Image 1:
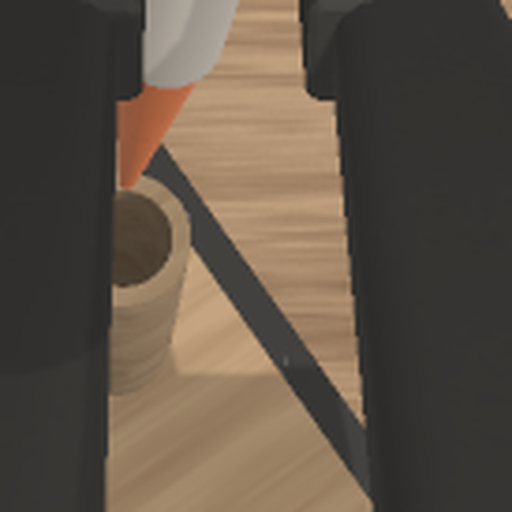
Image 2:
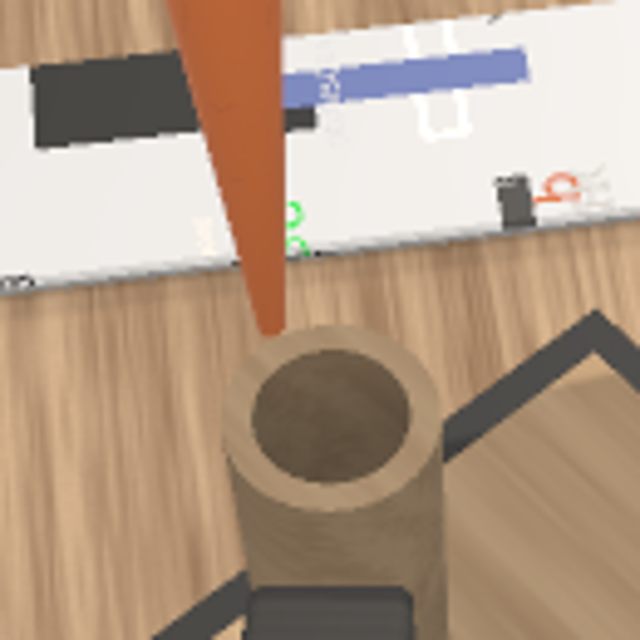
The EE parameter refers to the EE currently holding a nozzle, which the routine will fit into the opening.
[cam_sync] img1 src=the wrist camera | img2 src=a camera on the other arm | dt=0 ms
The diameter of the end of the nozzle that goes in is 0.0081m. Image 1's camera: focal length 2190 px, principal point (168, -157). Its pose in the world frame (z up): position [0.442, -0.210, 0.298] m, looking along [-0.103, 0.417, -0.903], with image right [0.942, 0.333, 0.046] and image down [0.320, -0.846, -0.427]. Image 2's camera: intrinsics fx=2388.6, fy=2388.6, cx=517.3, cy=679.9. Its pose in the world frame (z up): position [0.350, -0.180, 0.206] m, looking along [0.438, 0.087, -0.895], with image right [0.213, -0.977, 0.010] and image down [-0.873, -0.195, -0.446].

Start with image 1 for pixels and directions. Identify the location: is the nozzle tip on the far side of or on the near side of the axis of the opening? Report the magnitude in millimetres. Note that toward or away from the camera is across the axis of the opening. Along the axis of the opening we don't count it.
Far side, 3 mm

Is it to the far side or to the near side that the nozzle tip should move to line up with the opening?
Near side

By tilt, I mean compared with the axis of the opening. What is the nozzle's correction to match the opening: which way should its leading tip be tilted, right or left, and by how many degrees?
Right, 3 degrees

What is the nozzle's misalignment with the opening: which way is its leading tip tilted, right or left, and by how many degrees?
Left, 3 degrees
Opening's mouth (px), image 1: (123, 238)
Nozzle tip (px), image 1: (127, 181)
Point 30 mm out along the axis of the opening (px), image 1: (132, 150)
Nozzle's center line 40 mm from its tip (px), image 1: (164, 41)
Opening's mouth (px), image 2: (331, 415)
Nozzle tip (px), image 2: (271, 326)
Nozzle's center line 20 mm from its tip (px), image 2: (237, 88)
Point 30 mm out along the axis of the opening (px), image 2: (296, 100)
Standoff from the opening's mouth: 10 mm
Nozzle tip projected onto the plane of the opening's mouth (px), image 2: (284, 419)
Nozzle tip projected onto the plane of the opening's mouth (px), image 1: (124, 210)
